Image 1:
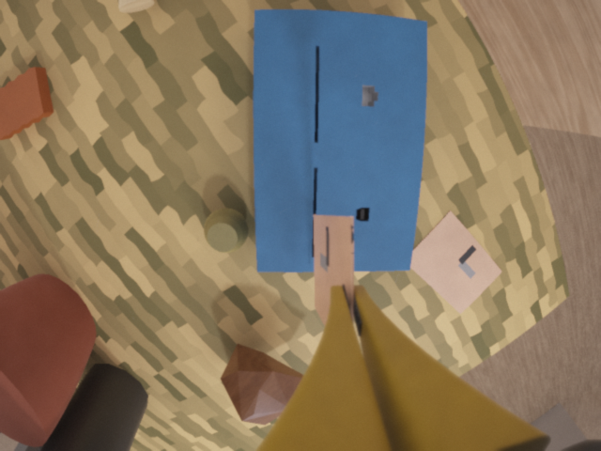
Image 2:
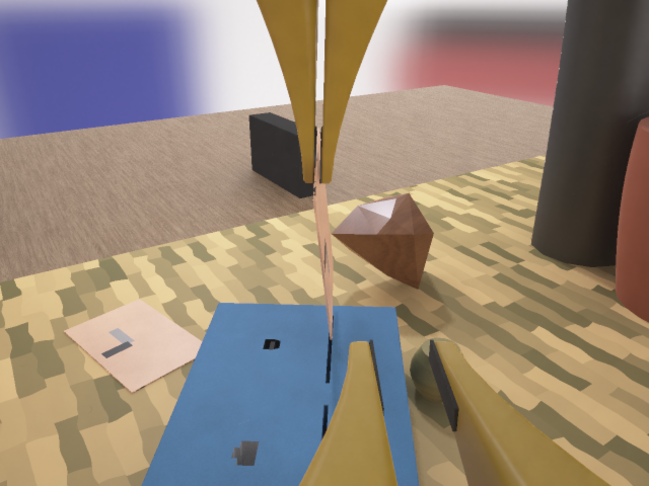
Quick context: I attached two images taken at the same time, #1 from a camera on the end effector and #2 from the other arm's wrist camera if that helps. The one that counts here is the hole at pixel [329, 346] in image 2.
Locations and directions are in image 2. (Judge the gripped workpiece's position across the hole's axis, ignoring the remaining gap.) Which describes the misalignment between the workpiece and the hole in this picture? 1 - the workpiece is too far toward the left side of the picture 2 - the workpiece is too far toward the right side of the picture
2
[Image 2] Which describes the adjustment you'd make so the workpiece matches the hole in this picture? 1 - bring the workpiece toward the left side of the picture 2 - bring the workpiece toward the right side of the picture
1
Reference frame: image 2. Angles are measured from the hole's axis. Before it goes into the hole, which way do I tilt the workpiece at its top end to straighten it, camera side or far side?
Far side
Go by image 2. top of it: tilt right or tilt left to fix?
right
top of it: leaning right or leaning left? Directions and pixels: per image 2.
left
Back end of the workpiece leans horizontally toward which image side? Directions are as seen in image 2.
Left
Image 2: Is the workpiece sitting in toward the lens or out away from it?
out
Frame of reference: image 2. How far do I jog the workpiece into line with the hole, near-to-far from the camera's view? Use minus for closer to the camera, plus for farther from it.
-25.0 mm
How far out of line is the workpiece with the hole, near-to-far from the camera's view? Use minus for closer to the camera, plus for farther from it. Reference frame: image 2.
+25.0 mm
